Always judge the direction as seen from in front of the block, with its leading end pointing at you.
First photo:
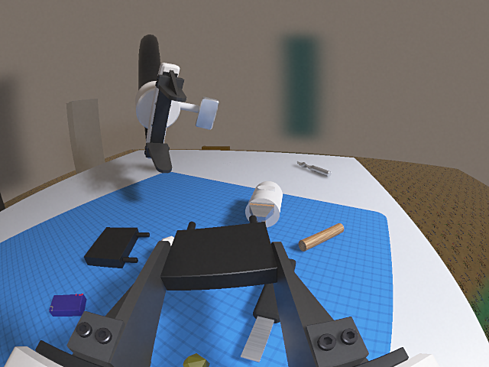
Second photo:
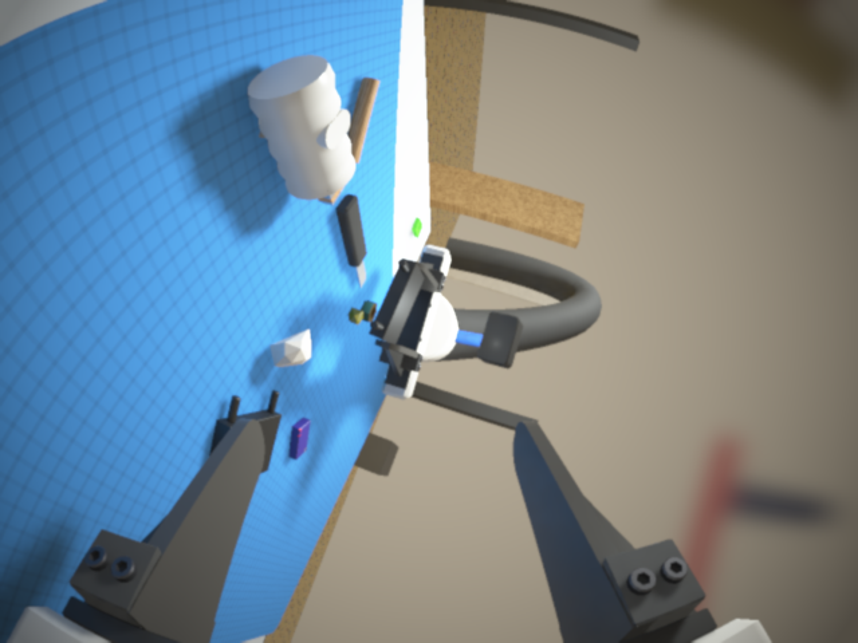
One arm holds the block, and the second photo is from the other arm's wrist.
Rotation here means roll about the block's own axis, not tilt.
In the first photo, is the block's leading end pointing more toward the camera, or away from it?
away
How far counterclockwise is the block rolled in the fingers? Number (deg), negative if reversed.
-7
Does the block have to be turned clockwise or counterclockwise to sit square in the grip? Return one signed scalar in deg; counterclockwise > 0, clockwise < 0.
7
